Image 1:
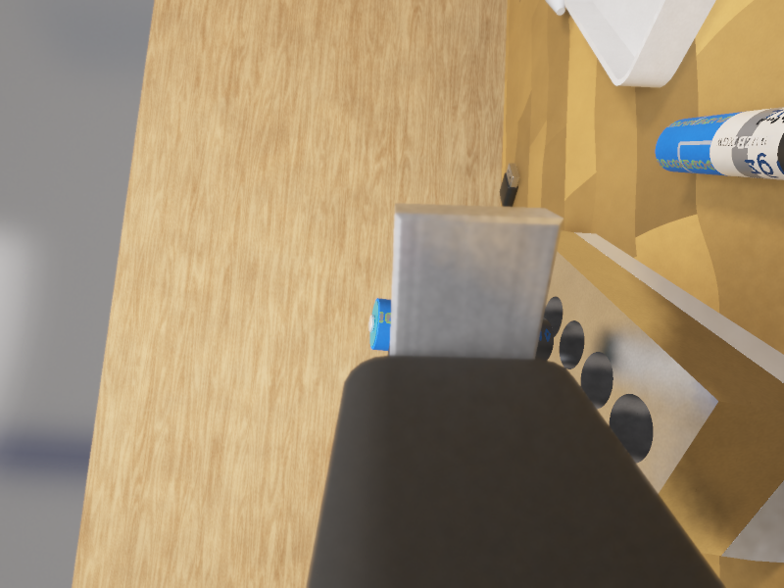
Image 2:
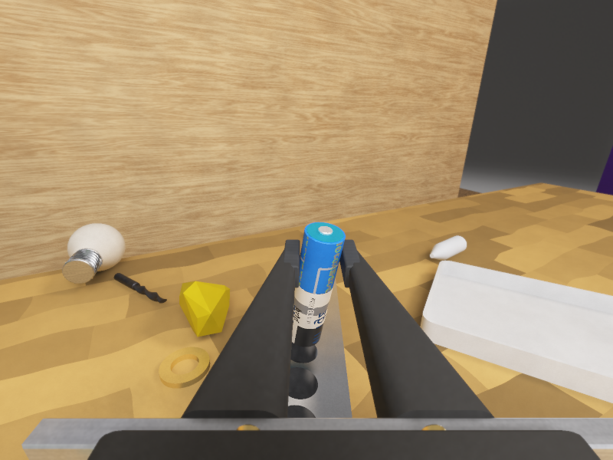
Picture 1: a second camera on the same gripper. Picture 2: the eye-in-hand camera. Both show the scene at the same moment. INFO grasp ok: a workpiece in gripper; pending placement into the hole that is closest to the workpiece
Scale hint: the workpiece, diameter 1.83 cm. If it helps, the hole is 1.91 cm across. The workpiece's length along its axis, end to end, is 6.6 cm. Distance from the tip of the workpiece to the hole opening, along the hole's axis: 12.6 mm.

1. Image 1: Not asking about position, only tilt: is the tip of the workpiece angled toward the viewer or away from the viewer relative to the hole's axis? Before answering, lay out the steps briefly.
If it were straight, the workpiece would be seen about 67° from end-on
It's seen about 58° from end-on
Its tail end leans 67 - 58 = 9° toward the viewer, so its tip points away from the viewer
=> away

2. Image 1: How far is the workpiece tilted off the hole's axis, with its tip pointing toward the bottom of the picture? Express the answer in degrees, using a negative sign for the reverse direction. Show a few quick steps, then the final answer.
Tip at [540, 340]
50 mm back along its center line: [414, 327]
If it were straight, that would be at [412, 320]
The difference has a component of 7.1 px toward the bottom of the picture
At about 2.71 px/mm, that's 7.1 / 2.71 = 2.6 mm
Its tail end leans asin(2.6 / 50) = 3° that way, so its tip points toward the top of the picture
=> -3
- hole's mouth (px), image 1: [571, 344]
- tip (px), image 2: [303, 333]
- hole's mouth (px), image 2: [300, 350]
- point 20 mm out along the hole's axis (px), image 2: [305, 321]
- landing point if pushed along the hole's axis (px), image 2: [301, 351]
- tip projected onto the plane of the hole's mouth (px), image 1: [572, 346]

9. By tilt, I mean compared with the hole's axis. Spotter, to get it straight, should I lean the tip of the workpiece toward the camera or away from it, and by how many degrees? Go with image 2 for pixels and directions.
Toward the camera, 9°

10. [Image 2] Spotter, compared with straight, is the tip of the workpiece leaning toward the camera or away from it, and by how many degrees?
Away from the camera, 9°
